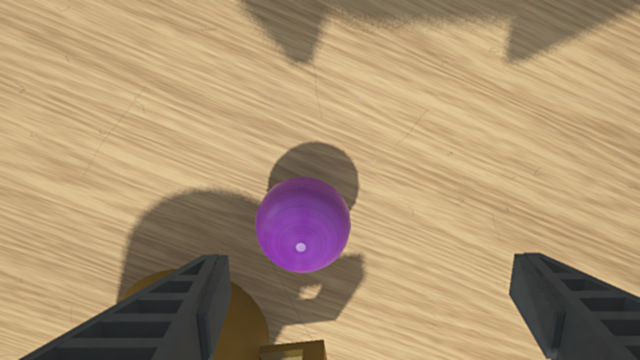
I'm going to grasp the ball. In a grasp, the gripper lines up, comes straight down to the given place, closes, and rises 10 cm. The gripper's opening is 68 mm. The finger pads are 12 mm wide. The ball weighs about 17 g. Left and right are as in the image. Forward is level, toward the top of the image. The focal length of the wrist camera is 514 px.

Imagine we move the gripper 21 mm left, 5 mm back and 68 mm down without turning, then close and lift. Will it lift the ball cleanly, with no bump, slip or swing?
No
